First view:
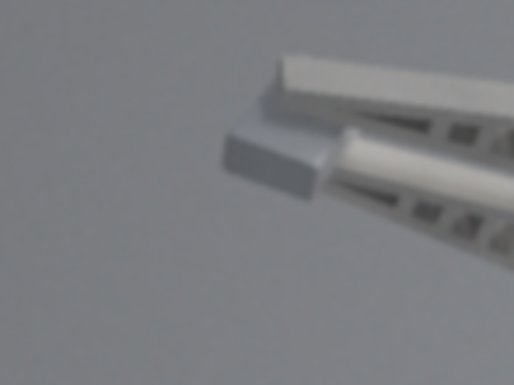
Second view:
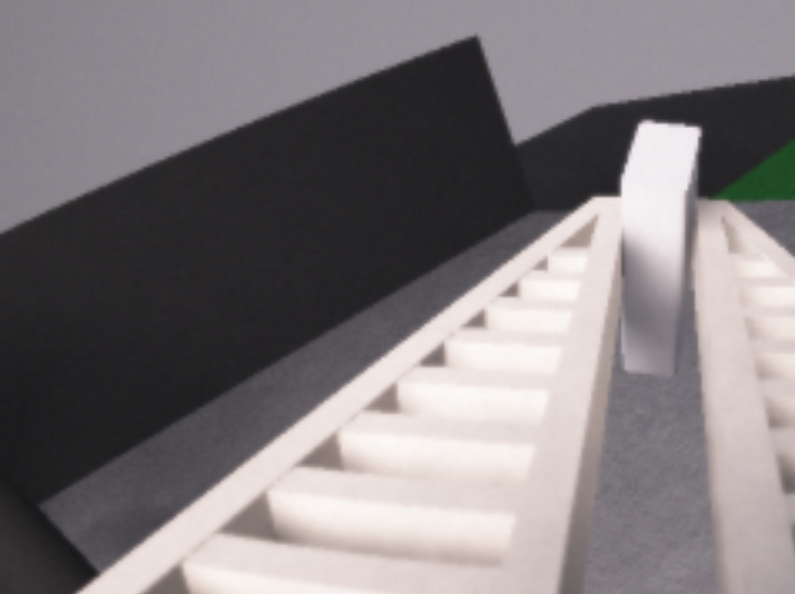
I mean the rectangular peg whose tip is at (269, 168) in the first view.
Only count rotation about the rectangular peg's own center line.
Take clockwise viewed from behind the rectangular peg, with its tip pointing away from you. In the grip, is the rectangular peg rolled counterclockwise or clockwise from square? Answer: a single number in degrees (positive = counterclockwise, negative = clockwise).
-8
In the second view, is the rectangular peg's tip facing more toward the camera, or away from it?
Away
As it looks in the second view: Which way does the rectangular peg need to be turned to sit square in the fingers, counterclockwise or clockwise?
Counterclockwise
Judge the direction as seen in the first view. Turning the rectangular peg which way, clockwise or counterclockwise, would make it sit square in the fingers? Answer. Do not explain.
Clockwise
